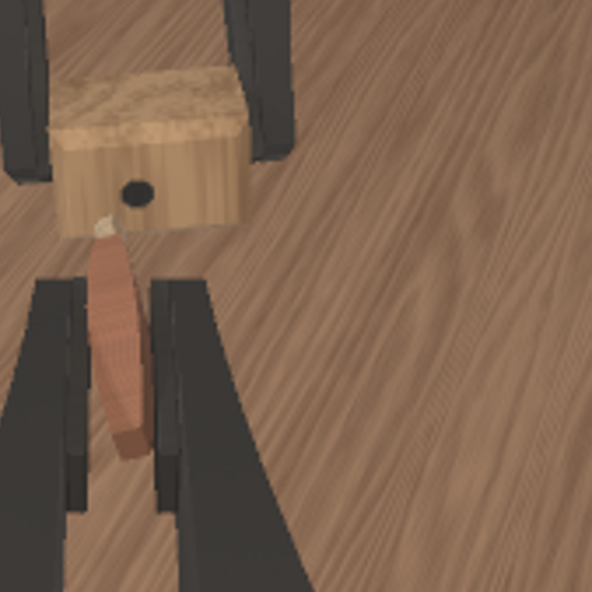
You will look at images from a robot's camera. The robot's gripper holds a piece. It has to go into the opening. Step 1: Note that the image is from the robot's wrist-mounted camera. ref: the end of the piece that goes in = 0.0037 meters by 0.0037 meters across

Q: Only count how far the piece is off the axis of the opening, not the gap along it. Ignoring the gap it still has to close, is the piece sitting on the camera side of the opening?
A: No
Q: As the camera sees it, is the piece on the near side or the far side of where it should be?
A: the far side
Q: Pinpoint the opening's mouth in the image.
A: (137, 194)
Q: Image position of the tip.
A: (109, 227)
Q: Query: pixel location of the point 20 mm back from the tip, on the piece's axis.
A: (119, 329)
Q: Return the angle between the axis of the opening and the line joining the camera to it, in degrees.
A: 34.2
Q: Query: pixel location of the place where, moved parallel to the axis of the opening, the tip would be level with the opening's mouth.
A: (109, 220)
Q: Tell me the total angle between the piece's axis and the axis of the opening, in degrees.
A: 1.4
